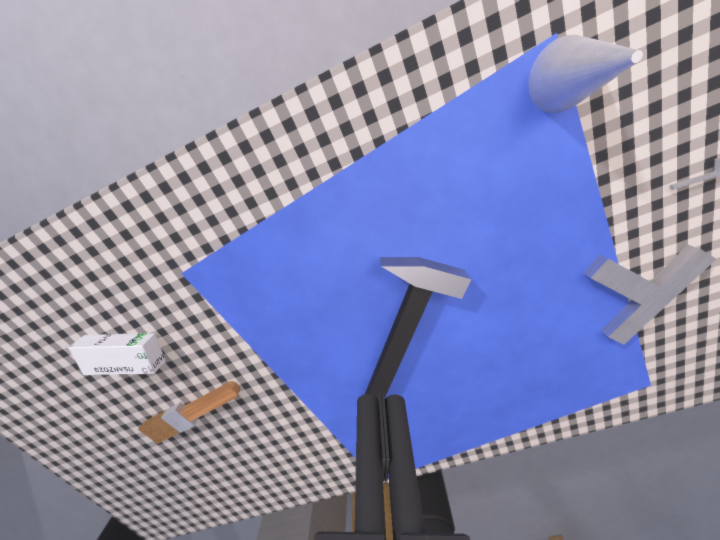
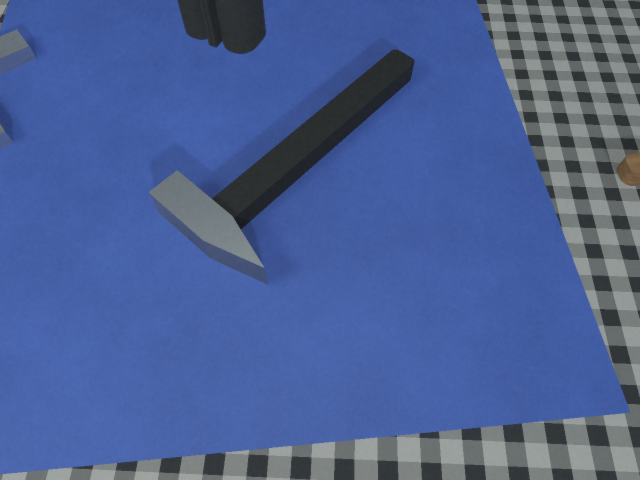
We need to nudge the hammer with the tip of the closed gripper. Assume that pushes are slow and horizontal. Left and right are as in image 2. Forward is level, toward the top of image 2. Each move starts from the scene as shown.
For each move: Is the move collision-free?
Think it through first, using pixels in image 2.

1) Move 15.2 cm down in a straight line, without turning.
Path of the gripper's tip: (225, 32) to (270, 277)
Height above the table: 18.8 cm to 3.5 cm
Nothing is in the way.
Answer: Yes.

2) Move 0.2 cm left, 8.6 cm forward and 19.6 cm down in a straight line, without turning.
Path of the gripper's tip: (225, 32) to (278, 188)
Height above the table: 18.8 cm to -0.8 cm
After 18.7 cm, a finger hits the hammer at (279, 172).
Answer: No.
